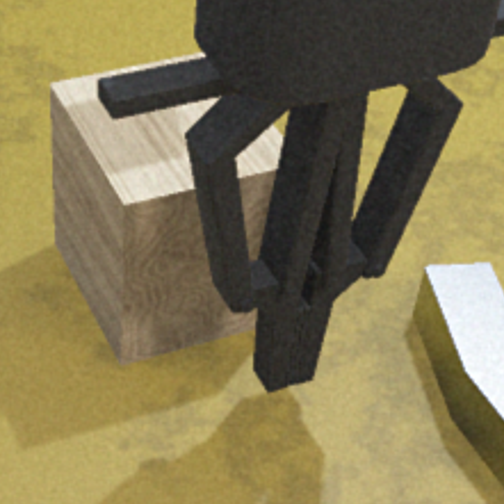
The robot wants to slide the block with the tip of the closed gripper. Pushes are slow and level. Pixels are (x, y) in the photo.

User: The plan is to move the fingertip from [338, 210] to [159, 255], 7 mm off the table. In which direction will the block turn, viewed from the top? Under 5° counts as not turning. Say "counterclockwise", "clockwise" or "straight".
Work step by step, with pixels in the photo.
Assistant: In the photo, it goes mostly left.
The center of mass is at [167, 206]. Projected to the push's height, it's at [163, 268].
The push's line passes above the center of mass.
Pushing left, above the center of mass, turns it counterclockwise.
Answer: counterclockwise
